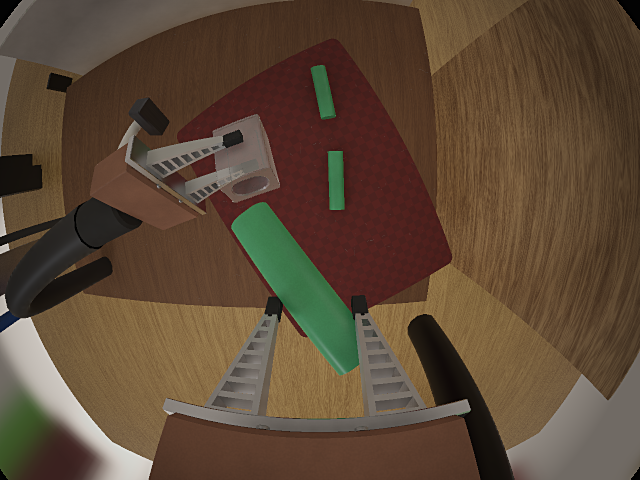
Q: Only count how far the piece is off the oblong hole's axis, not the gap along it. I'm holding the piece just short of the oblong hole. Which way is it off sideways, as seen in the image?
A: Left.
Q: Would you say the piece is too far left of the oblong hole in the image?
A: Yes
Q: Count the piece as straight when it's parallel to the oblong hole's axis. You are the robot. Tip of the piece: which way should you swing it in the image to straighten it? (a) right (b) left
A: a
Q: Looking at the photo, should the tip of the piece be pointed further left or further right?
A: It should be pointed further right.
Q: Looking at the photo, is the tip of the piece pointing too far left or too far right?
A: It's pointing too far left.
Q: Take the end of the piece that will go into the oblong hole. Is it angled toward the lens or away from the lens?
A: Away from the lens
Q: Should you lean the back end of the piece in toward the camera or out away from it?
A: away
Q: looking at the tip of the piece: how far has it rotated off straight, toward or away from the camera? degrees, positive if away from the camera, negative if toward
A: +6°
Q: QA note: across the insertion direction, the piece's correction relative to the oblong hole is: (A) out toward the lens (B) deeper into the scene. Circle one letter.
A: B
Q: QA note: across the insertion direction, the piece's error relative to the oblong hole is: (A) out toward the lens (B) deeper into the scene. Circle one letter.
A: A
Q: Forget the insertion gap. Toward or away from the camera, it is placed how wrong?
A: Too much toward the camera
